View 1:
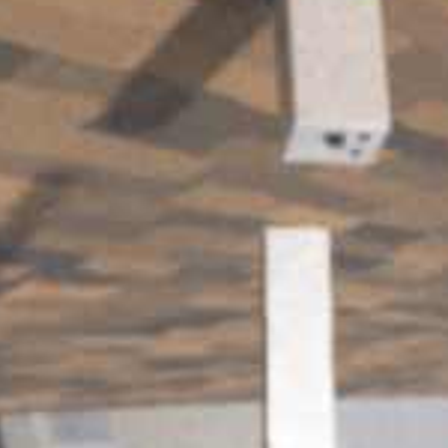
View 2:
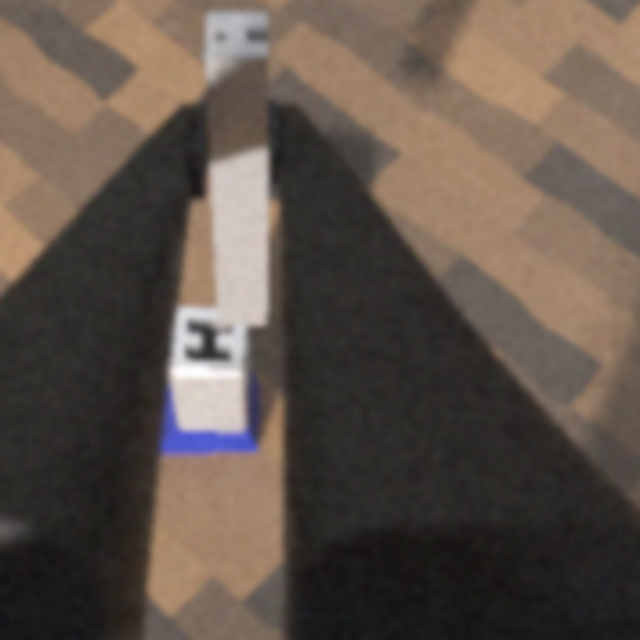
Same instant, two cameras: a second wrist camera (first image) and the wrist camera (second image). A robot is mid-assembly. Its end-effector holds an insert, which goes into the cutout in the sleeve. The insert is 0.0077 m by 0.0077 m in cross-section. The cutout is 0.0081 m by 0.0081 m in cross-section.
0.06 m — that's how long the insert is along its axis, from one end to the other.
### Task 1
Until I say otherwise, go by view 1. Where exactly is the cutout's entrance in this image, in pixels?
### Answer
[333, 145]
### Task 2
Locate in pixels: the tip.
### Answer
[293, 235]
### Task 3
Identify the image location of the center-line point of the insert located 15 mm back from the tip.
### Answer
[295, 350]
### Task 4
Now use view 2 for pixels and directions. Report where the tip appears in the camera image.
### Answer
[242, 305]
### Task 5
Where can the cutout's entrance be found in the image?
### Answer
[208, 339]
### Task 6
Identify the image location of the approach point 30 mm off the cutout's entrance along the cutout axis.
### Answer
[201, 251]
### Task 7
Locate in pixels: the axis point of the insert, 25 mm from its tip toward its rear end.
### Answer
[240, 209]
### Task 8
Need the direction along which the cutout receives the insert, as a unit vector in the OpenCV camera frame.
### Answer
[0.01, 0.57, 0.82]
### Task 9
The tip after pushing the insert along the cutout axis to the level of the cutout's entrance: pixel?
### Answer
[243, 340]
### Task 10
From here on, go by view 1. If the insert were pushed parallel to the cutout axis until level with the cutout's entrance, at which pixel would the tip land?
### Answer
[289, 144]
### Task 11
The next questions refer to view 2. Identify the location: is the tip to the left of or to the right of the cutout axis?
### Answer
right
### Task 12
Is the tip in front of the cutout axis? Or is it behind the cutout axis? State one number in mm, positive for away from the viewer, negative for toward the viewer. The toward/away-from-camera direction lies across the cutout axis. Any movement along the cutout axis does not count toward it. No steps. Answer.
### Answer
0
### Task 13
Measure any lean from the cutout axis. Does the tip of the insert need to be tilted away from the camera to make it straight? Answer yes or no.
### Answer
yes
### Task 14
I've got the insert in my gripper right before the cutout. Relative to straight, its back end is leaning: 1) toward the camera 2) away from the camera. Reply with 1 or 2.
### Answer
2
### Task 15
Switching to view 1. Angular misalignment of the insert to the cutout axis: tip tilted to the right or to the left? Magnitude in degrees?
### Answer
1.1 degrees right
